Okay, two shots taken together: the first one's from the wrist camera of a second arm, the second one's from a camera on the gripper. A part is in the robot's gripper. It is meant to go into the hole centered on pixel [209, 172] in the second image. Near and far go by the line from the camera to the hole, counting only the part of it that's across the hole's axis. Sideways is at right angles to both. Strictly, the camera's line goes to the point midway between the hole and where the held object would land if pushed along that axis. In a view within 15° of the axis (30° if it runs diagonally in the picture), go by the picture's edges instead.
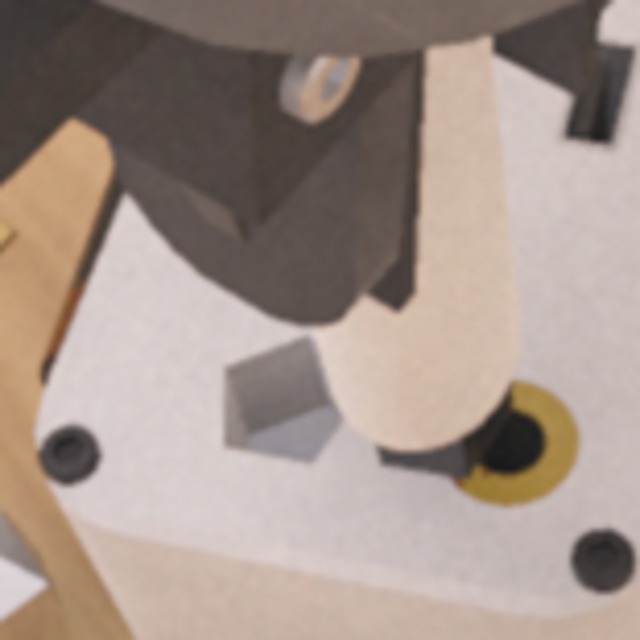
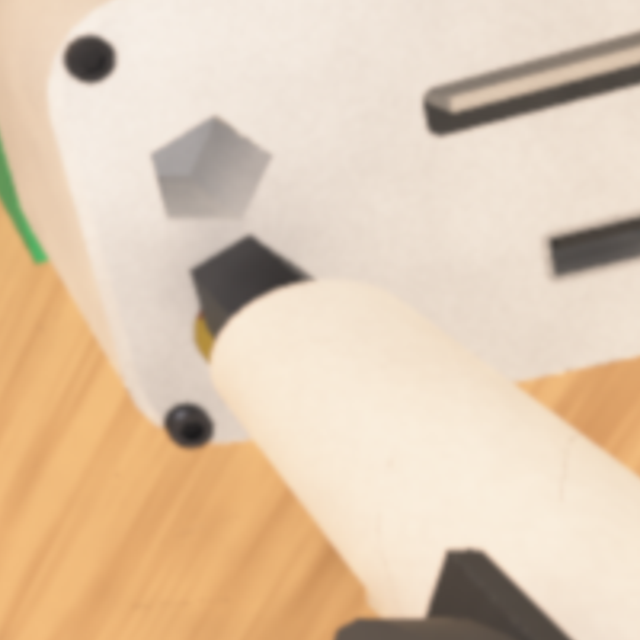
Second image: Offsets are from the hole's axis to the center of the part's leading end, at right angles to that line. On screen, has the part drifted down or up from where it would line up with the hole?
Down
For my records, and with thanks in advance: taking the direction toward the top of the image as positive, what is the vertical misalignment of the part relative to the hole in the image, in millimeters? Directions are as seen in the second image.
-7.1 mm
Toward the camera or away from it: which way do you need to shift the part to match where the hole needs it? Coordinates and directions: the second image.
Toward
